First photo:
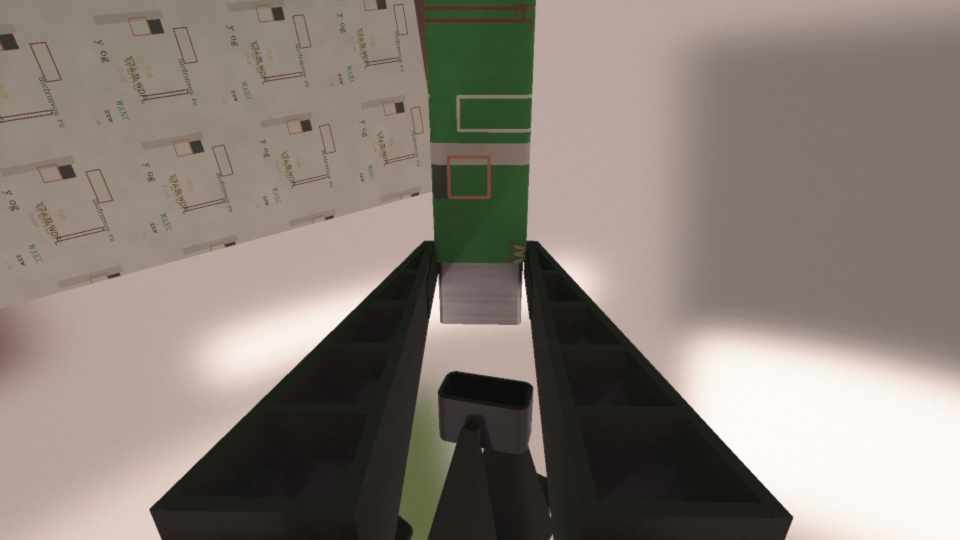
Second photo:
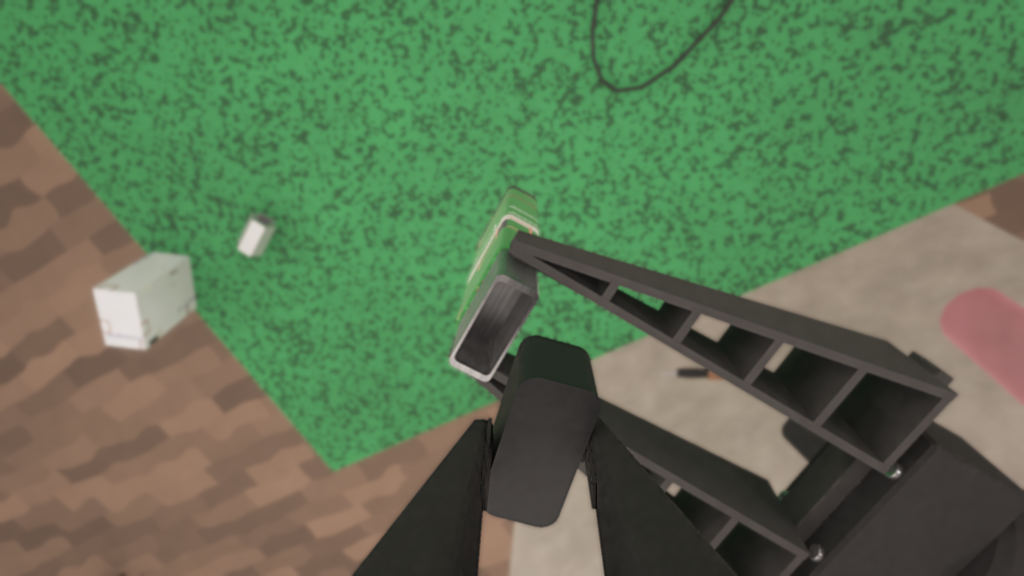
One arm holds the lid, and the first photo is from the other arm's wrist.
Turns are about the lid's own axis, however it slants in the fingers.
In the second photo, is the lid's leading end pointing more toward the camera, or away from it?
away
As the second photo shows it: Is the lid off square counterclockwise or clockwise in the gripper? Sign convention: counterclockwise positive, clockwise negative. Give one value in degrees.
-18
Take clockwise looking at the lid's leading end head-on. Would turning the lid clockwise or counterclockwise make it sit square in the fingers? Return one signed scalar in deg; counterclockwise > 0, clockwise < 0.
-18
